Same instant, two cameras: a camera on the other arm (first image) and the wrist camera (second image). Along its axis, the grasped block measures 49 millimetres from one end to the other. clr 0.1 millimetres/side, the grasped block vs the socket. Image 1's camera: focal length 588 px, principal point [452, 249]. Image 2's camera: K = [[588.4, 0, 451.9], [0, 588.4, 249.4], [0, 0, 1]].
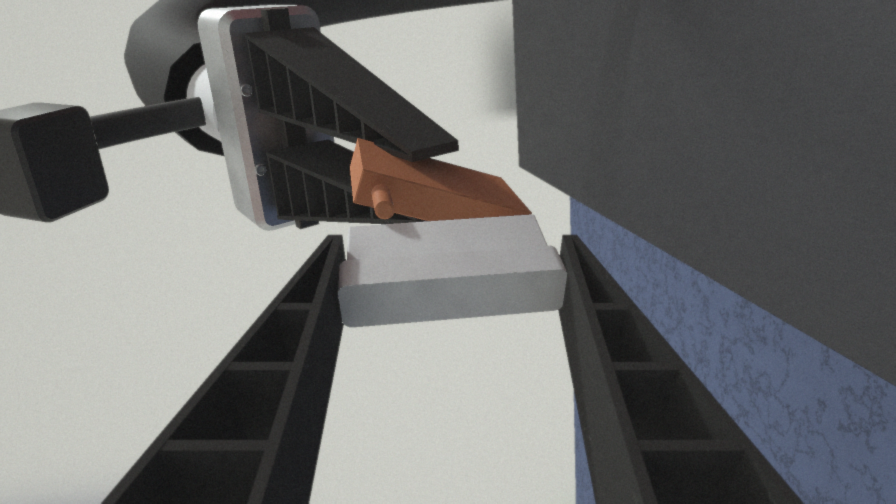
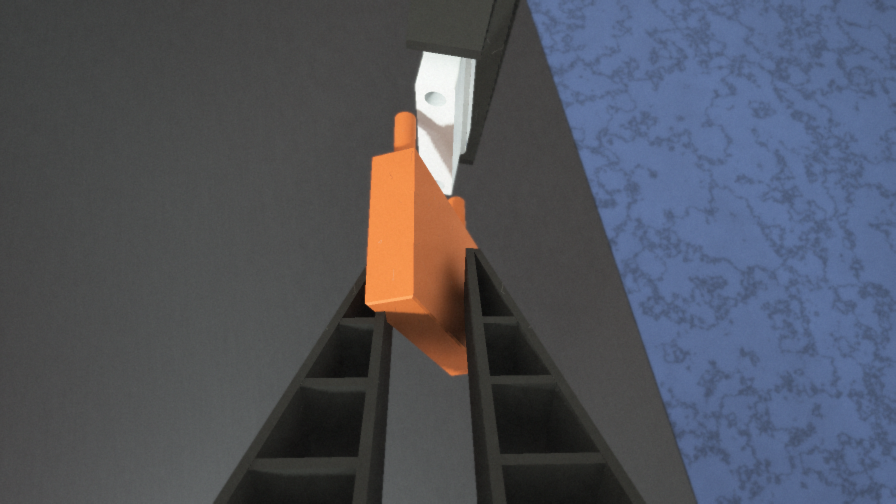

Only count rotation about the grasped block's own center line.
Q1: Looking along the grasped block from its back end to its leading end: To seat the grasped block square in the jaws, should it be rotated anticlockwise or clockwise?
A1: Clockwise

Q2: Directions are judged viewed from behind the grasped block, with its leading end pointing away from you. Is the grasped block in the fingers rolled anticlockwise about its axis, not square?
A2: Yes

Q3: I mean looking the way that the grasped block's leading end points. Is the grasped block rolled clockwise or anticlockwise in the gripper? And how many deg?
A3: Anticlockwise, 21 deg
